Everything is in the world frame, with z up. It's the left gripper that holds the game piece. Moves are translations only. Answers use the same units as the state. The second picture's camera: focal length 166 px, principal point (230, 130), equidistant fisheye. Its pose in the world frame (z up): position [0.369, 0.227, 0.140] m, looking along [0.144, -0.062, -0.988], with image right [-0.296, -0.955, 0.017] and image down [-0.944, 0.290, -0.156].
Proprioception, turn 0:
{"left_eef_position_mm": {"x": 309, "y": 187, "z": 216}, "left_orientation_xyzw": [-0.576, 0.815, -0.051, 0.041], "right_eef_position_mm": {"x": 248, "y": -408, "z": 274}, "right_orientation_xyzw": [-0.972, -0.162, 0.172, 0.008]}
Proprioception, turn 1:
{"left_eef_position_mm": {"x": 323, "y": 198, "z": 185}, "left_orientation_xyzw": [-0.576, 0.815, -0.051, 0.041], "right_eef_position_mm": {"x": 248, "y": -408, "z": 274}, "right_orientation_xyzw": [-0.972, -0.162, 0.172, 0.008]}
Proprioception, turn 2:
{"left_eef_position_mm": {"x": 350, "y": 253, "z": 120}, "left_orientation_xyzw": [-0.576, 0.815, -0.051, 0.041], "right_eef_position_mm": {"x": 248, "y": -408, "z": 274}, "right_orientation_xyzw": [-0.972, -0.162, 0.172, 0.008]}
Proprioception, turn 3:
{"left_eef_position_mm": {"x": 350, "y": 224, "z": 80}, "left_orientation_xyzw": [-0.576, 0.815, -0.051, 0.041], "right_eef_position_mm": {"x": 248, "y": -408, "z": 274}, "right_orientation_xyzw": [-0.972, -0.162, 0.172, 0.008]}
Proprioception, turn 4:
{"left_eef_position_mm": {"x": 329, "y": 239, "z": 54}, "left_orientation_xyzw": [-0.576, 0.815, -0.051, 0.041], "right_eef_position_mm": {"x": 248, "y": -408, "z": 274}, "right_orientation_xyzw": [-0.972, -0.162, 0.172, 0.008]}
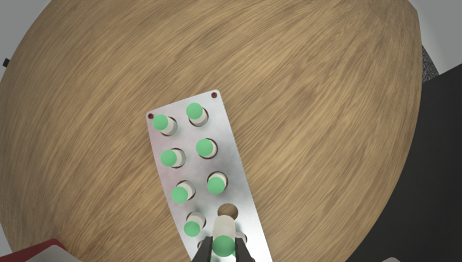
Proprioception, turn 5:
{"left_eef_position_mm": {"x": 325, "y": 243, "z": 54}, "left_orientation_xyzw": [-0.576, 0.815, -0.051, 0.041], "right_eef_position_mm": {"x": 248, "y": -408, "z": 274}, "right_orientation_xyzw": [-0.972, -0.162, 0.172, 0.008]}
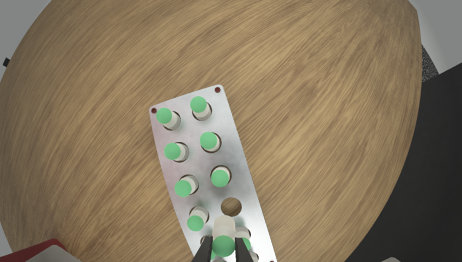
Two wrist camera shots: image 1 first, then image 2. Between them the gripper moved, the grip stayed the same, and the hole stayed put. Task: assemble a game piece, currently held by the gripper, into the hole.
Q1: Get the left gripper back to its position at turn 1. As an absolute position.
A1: {"x": 323, "y": 198, "z": 185}
